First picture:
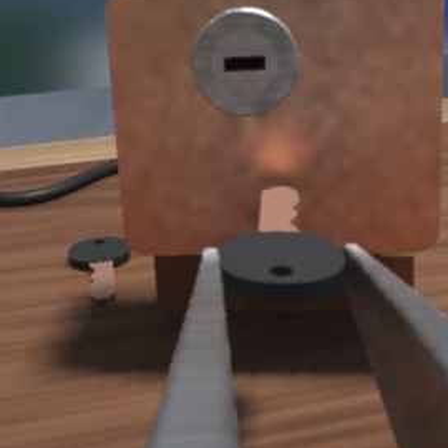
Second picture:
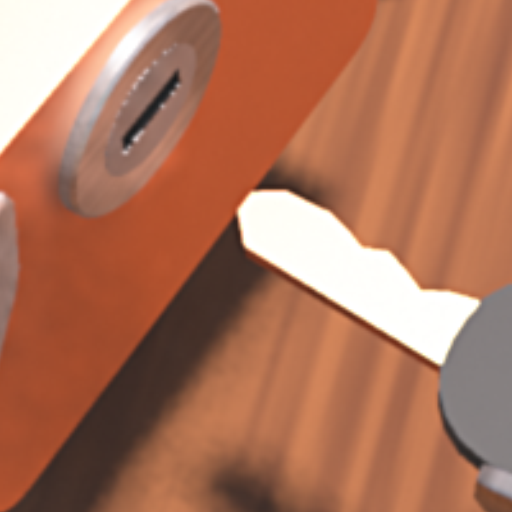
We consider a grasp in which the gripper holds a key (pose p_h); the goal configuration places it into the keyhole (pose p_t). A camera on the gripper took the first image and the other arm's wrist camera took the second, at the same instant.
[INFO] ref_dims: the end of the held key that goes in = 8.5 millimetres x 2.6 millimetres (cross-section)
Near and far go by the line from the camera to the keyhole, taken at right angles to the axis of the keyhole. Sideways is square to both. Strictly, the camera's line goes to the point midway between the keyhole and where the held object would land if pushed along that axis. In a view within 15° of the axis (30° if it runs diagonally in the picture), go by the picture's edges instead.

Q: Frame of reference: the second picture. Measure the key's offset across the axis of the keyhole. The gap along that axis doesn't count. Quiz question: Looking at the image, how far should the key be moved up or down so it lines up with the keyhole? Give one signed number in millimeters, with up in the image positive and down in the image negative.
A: +3.5 mm

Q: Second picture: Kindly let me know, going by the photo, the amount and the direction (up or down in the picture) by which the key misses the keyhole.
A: Down, 3.5 mm

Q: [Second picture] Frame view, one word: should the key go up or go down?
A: up

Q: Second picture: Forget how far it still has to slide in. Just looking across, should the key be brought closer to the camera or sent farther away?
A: closer

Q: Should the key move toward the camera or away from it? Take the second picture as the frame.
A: toward

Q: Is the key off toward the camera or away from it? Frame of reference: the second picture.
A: away
